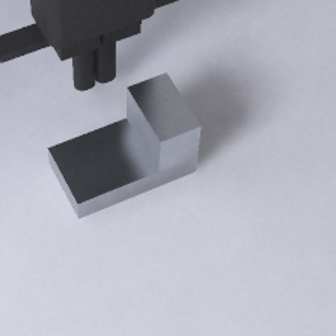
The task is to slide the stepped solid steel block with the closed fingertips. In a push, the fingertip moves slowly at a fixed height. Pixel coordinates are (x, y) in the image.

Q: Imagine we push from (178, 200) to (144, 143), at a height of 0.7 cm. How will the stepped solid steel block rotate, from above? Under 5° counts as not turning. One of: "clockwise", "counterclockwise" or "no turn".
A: counterclockwise
